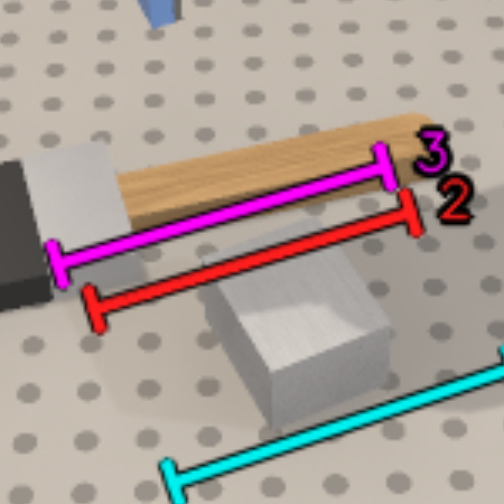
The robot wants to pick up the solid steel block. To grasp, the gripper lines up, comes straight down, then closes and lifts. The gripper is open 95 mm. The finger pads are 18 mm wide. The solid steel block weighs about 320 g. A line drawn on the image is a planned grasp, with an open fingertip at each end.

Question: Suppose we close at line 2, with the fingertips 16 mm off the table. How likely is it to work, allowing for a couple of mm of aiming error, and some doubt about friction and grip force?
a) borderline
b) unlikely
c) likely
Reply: c
